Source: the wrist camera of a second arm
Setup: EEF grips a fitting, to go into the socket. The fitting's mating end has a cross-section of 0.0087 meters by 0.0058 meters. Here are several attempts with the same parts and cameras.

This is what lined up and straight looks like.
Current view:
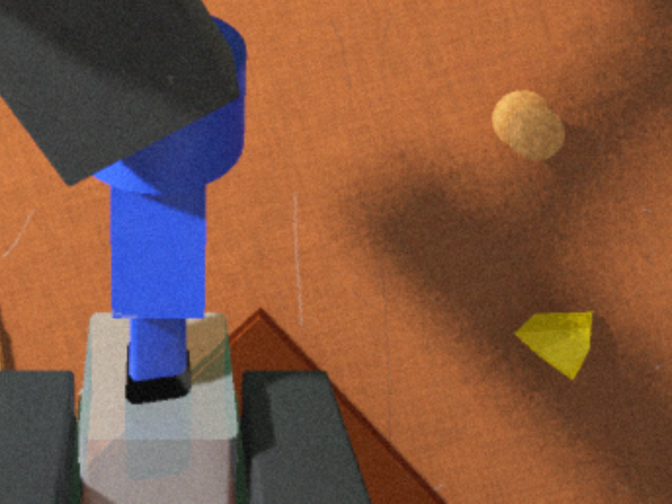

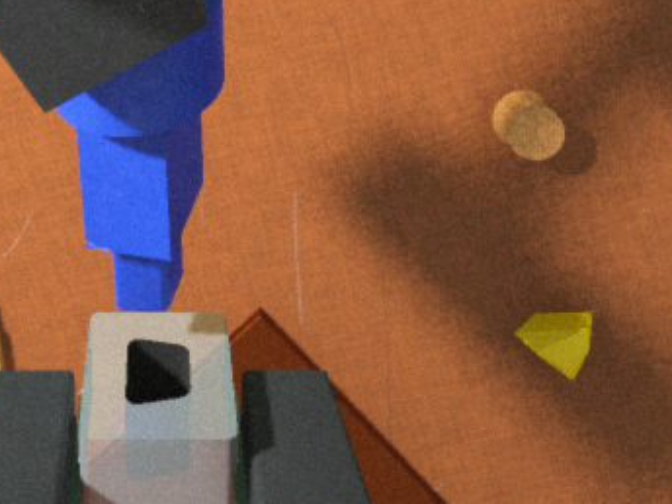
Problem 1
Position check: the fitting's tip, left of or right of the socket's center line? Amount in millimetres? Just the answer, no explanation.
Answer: Left, 1 mm
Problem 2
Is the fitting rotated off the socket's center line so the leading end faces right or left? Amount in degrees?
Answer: Right, 2.6°
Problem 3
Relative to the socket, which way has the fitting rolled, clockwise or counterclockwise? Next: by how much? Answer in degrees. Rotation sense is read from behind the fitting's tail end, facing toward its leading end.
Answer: Clockwise, 16.5°
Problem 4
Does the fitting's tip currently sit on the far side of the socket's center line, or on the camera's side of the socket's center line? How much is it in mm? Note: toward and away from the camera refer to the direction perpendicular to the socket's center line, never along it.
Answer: Far side, 5 mm
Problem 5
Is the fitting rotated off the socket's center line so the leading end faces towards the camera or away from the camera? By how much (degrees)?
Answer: Away, 3.0°
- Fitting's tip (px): (151, 288)

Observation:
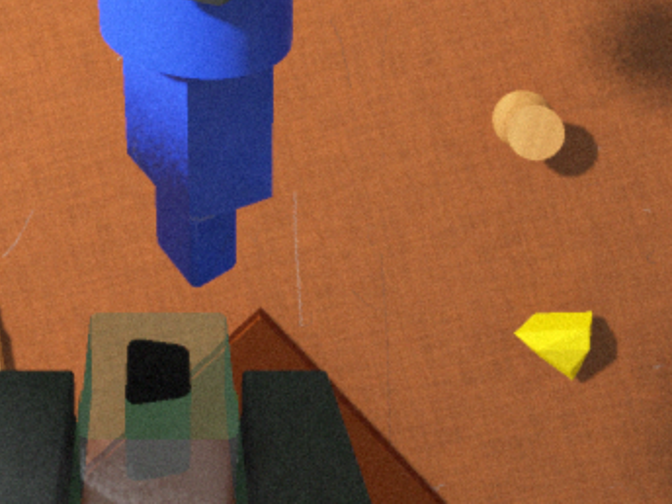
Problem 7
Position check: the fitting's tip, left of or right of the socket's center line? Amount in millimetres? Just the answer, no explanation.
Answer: Right, 4 mm
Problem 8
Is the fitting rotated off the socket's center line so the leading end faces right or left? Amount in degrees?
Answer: Right, 1.6°
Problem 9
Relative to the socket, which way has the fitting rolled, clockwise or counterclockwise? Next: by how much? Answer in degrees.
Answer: Counterclockwise, 26.4°
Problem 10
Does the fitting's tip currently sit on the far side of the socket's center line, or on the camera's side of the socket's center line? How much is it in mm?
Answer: 0 mm
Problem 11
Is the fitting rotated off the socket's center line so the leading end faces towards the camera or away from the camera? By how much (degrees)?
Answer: Away, 2.3°
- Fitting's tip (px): (198, 256)

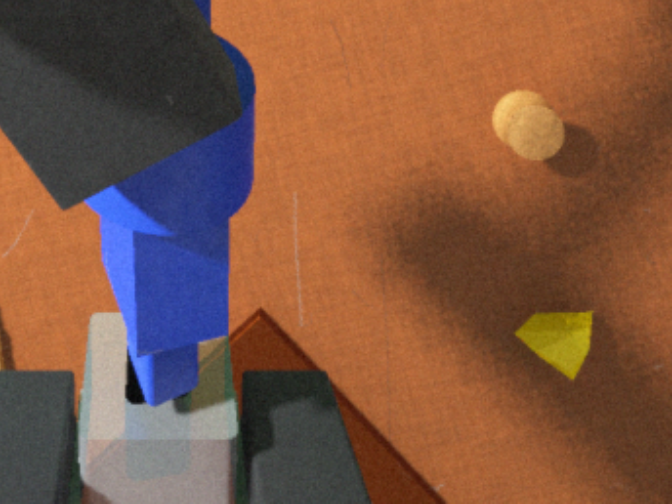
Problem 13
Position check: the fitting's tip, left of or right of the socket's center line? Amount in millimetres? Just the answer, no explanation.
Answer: Right, 1 mm
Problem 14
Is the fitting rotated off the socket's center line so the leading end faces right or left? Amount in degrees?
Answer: Right, 1.1°
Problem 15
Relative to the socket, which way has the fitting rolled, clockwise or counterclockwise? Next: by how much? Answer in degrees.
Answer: Counterclockwise, 16.6°
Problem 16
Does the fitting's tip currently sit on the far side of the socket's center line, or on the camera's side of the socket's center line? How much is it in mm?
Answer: Camera's side, 3 mm
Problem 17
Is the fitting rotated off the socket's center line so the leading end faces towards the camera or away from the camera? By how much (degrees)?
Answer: Away, 5.3°
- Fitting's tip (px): (163, 369)

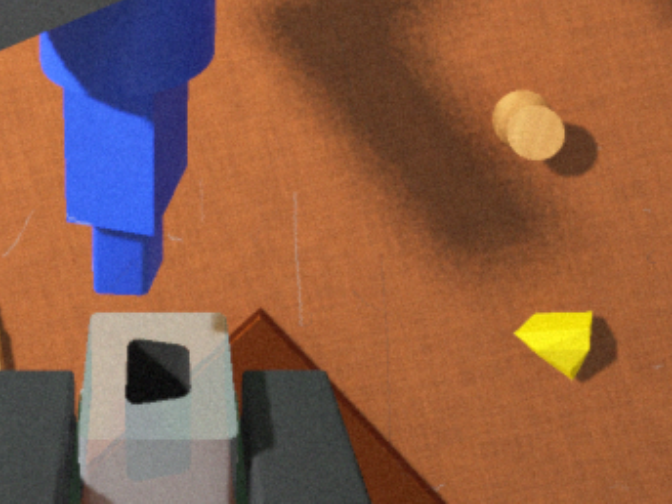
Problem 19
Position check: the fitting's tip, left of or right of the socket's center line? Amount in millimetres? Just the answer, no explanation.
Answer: Left, 3 mm
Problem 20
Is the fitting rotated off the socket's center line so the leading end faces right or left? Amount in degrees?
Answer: Left, 0.2°
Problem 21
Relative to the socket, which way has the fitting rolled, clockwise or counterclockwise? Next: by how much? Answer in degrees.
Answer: Clockwise, 15.5°
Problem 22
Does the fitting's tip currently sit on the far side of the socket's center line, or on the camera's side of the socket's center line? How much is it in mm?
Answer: Far side, 3 mm
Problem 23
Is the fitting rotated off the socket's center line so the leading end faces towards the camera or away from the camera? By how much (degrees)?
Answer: Towards, 0.7°
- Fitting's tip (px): (130, 273)

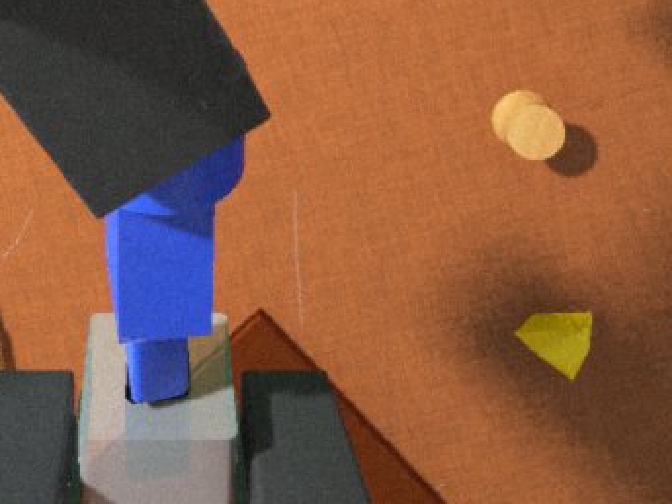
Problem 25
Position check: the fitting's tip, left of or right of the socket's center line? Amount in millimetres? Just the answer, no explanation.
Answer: 0 mm
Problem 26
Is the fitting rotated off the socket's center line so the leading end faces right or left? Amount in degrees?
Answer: Left, 0.2°
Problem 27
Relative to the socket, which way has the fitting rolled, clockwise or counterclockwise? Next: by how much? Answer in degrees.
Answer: Counterclockwise, 7.8°
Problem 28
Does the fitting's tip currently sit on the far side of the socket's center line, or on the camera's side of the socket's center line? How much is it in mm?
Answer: Camera's side, 2 mm
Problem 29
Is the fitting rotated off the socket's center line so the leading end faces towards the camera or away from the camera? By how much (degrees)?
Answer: Towards, 0.3°
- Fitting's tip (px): (155, 373)

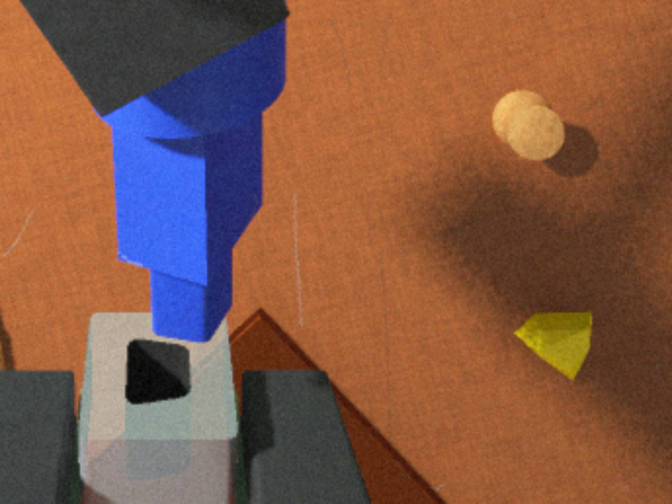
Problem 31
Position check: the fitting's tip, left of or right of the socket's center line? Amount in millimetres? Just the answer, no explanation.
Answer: Right, 4 mm
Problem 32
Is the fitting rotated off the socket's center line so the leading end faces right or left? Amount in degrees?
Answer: Right, 1.8°
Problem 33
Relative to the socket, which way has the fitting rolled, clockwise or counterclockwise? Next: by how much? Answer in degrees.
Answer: Clockwise, 26.8°
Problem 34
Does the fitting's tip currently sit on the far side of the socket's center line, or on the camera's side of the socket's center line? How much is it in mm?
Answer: Camera's side, 4 mm
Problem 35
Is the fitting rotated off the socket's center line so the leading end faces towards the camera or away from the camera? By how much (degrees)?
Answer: Away, 0.9°
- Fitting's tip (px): (195, 315)

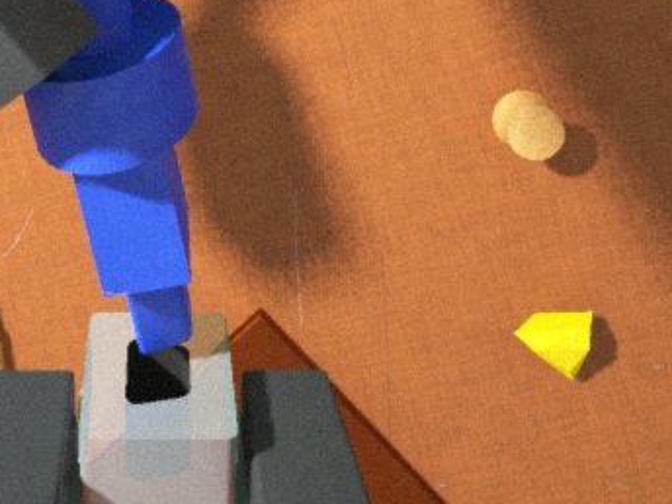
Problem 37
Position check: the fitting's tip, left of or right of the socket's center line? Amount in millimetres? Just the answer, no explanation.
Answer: Right, 1 mm
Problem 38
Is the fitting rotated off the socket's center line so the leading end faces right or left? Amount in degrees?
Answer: Right, 11.5°
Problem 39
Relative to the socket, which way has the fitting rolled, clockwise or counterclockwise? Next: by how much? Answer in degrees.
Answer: Clockwise, 0.2°
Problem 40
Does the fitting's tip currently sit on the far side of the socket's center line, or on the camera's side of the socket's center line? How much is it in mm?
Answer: Far side, 4 mm
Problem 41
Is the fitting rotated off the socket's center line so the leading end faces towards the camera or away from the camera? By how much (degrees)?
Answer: Away, 0.3°
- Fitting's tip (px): (166, 324)
